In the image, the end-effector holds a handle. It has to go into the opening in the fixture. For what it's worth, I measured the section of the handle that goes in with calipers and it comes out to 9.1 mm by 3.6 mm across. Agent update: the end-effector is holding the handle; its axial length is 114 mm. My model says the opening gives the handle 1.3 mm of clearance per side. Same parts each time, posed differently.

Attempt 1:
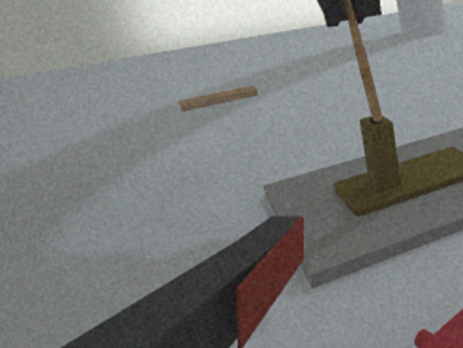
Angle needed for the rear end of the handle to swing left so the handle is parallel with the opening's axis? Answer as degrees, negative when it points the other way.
-6

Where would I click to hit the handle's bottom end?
[378, 120]

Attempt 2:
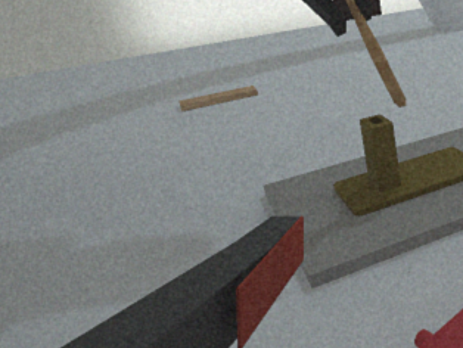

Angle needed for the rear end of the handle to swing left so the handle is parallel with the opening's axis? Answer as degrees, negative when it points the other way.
-18

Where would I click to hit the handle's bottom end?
[402, 106]

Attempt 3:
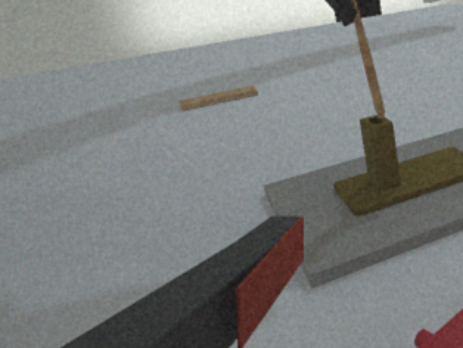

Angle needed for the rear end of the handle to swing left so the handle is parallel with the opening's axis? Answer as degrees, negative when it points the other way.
-6

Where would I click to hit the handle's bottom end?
[381, 117]

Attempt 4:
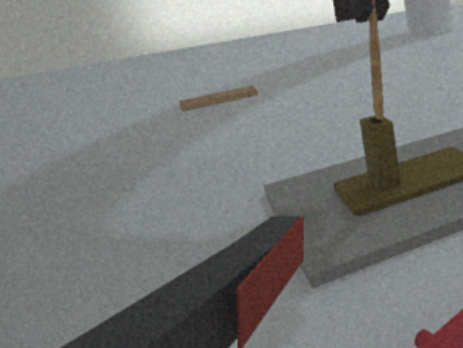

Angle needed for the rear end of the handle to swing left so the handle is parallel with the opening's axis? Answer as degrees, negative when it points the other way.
4

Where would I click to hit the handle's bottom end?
[379, 118]

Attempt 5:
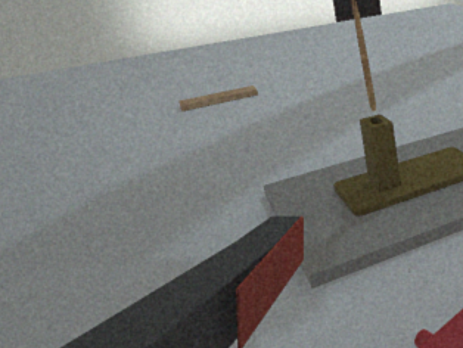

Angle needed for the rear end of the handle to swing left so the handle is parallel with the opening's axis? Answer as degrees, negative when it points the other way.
-2

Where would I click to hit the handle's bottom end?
[373, 108]

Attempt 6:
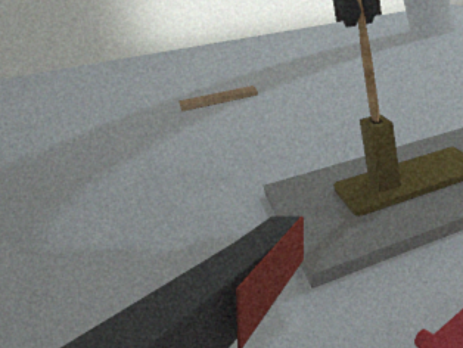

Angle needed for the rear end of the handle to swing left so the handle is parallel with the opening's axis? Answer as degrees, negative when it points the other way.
0

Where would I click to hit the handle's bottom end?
[375, 120]

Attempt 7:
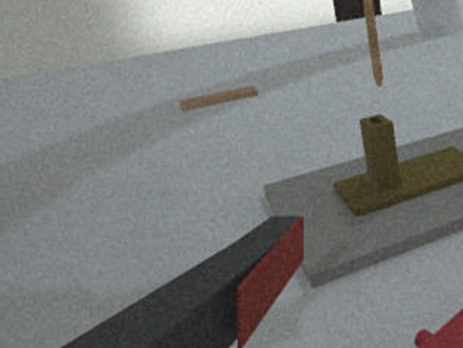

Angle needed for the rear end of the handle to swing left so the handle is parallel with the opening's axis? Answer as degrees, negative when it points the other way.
0

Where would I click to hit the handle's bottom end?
[379, 85]
